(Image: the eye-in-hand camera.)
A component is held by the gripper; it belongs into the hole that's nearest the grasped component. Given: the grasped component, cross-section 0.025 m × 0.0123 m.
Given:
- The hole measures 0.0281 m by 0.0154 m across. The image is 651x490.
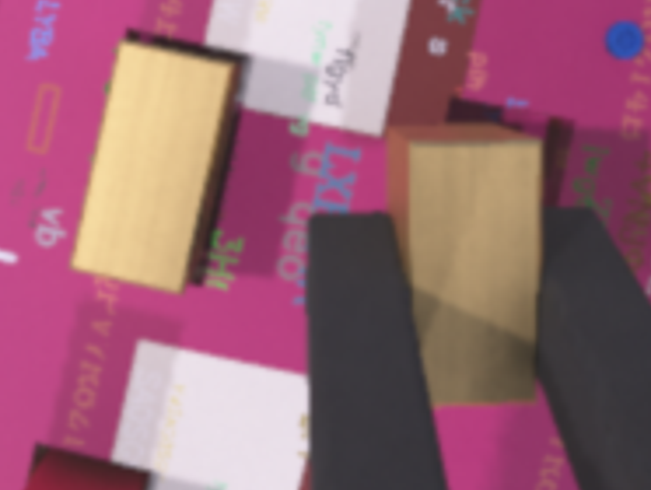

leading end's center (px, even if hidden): [438, 231]
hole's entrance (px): [488, 225]
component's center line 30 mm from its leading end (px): [470, 270]
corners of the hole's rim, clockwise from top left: [450, 95], [576, 119], [524, 351], [397, 328]
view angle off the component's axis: 9°
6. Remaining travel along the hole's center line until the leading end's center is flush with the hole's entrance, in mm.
Unclear when looking along the axis: roughly 0 to 3 mm. A look from the side would settle it.
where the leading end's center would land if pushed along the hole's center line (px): [437, 231]
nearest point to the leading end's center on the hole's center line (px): [488, 225]
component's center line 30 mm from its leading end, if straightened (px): [474, 267]
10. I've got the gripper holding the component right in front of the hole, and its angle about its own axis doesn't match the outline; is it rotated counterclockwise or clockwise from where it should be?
It's rotated 12° counterclockwise from where it should be.
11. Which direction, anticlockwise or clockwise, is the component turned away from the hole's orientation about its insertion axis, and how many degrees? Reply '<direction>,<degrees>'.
anticlockwise,12
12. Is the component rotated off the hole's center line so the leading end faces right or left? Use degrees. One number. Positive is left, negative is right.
-1
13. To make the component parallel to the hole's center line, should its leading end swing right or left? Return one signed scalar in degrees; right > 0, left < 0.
-1
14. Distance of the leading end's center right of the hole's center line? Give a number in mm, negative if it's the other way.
-6
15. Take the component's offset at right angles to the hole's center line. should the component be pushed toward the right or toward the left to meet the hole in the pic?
toward the right
